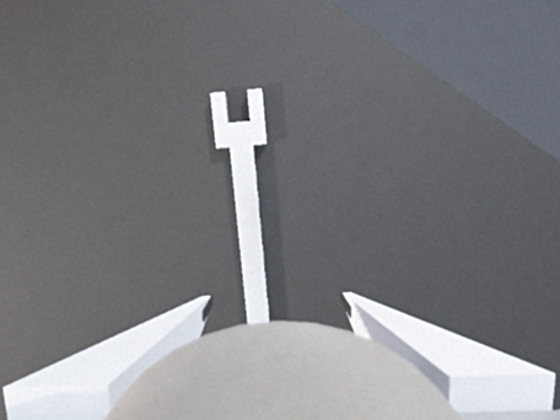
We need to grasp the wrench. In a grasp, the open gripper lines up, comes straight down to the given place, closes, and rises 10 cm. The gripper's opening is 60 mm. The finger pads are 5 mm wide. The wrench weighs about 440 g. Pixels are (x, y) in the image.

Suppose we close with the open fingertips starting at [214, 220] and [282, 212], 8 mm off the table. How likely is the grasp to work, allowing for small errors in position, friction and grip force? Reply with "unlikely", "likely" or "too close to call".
likely
